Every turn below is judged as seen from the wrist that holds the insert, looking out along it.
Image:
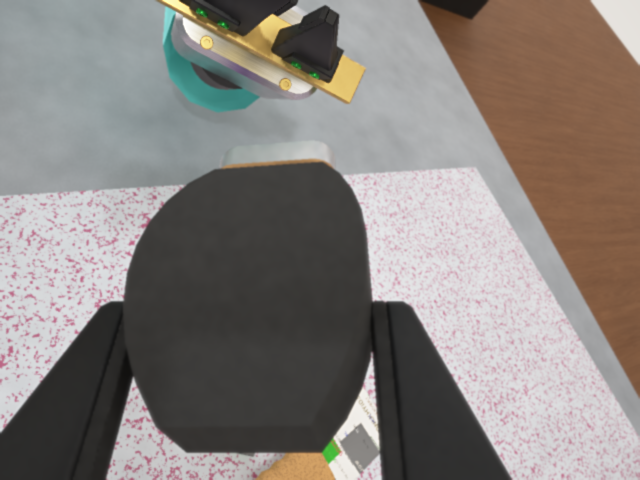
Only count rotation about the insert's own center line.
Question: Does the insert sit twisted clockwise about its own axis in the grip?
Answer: No
